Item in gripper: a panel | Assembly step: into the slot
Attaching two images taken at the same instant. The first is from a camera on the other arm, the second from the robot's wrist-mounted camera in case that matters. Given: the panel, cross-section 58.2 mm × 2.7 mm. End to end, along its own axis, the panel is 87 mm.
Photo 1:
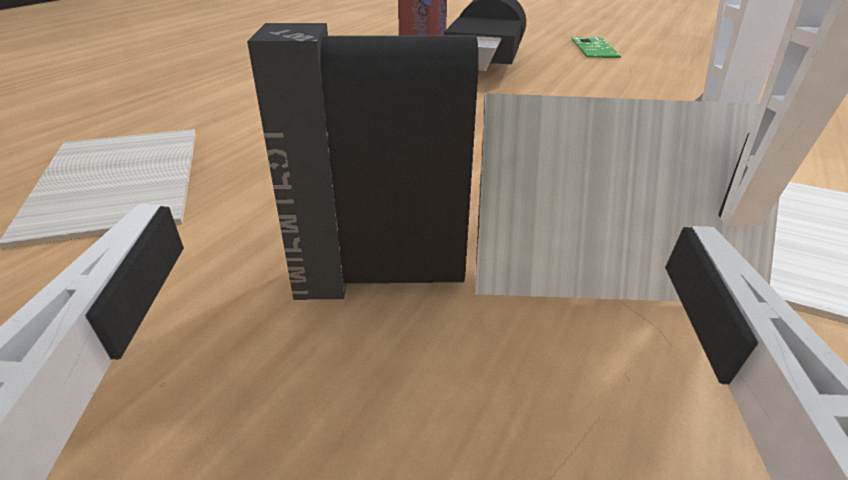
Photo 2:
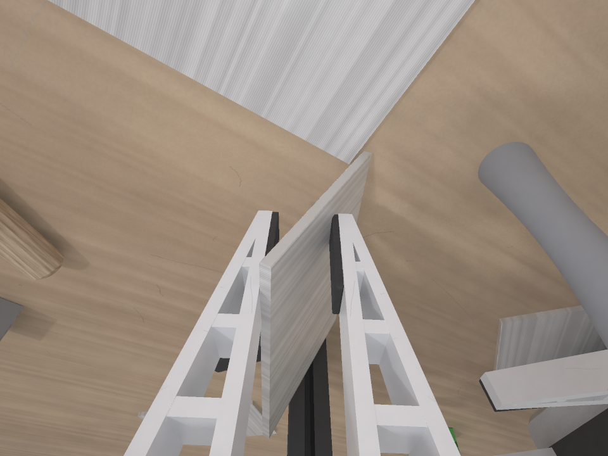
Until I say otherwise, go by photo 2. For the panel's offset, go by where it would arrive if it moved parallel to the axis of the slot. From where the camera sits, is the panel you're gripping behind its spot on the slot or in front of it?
Behind

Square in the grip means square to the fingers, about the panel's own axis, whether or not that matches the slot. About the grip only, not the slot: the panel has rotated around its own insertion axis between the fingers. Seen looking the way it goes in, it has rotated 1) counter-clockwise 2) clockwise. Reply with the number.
2

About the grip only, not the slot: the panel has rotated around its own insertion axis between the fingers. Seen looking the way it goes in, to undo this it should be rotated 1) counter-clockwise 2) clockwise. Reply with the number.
1

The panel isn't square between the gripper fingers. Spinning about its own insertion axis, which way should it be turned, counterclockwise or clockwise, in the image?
counterclockwise

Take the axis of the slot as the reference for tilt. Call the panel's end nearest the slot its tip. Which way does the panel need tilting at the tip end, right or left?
Right

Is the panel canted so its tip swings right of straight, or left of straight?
Left

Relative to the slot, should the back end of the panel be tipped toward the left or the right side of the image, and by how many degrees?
Toward the left side, 2 degrees

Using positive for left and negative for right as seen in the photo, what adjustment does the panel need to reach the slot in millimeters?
-3 mm

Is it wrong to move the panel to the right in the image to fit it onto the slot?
No

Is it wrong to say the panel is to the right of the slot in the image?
Yes

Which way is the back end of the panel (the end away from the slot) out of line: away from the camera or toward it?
Away from the camera

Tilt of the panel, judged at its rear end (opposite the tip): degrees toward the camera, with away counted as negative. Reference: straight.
-2°

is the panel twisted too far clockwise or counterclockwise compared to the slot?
clockwise

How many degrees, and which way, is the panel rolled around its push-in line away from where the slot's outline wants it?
28° clockwise.

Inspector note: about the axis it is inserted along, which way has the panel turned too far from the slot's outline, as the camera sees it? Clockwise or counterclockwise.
clockwise
